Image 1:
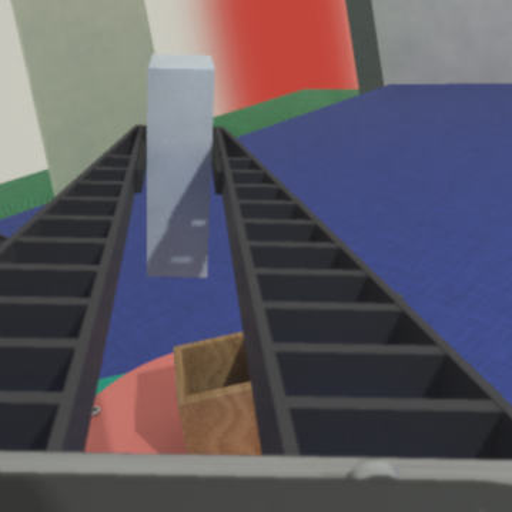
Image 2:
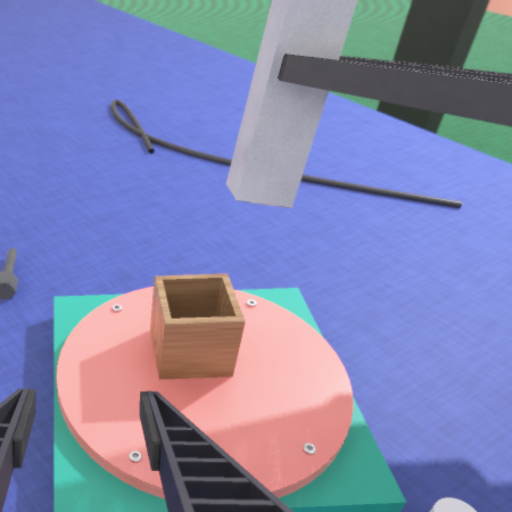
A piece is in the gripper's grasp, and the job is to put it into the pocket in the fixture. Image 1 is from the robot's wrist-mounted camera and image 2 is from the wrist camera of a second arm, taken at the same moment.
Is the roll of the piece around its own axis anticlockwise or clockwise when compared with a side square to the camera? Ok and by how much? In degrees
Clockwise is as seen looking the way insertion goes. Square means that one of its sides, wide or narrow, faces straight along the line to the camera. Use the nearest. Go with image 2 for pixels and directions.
17° anticlockwise
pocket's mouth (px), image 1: (217, 363)
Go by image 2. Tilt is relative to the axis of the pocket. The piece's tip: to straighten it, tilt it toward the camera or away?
Away, by 13°.
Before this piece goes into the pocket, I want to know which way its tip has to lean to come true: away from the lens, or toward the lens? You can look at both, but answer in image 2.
Away from the lens
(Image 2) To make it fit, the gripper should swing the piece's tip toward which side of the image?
Right
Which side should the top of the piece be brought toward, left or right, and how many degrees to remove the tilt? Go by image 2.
Left, 5°
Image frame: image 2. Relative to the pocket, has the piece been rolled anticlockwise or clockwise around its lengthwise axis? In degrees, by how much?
5° clockwise
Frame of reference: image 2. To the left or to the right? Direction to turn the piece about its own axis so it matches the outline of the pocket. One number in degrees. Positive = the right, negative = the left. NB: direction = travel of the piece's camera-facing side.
5
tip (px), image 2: (257, 196)
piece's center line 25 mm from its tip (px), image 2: (278, 121)
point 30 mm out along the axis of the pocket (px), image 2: (206, 234)
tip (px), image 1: (177, 260)
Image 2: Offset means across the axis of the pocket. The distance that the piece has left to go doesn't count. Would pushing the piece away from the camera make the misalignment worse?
No
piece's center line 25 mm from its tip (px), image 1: (178, 191)
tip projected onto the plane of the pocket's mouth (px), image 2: (235, 305)
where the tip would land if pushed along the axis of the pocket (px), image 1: (203, 394)
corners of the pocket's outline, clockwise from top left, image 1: (180, 349), (244, 335), (258, 379), (185, 396)
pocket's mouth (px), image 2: (197, 297)
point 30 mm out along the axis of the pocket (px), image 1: (202, 288)
